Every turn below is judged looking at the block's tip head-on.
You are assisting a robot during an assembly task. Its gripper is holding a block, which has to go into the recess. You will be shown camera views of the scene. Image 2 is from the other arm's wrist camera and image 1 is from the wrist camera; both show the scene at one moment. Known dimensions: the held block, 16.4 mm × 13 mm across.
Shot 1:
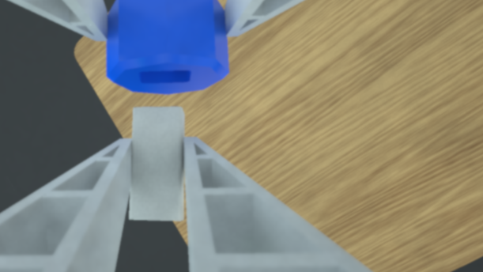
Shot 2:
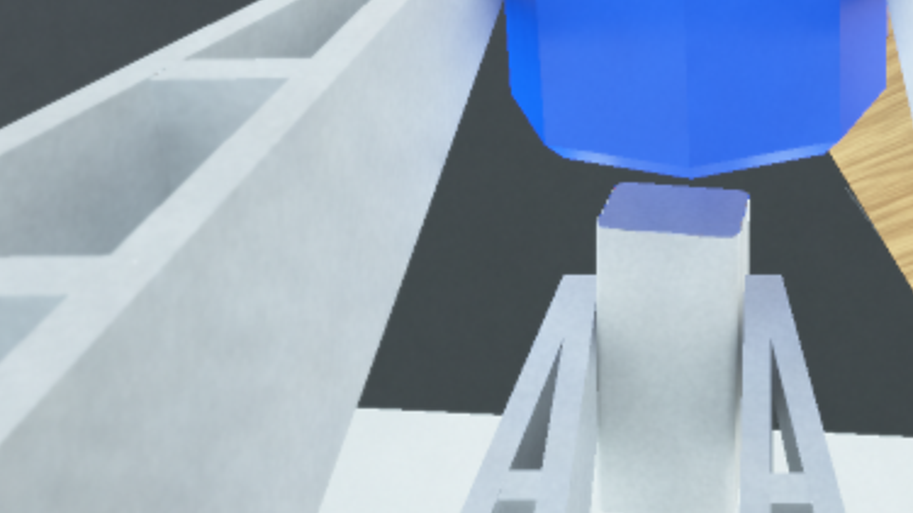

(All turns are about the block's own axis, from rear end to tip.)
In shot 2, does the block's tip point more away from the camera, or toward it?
Toward
